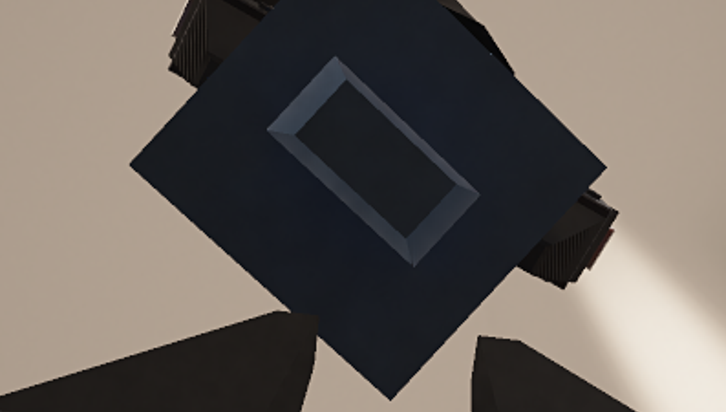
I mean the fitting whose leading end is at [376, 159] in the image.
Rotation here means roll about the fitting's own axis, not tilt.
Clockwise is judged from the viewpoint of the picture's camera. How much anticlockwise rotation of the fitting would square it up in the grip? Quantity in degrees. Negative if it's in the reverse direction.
14
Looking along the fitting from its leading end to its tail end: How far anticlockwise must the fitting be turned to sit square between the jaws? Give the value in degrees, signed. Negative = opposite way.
14
